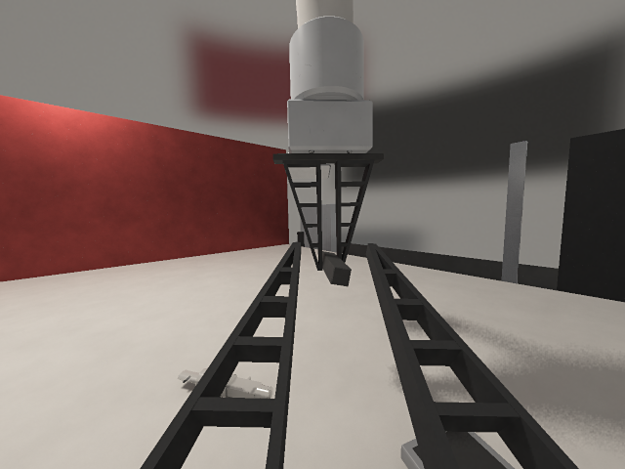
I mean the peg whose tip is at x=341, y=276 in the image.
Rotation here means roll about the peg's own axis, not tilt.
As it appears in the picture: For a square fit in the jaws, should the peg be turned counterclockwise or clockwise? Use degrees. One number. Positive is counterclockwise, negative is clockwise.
12
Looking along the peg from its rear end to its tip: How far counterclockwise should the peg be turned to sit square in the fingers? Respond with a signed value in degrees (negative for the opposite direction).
-12
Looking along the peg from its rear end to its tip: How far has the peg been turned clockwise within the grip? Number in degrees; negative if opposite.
-12
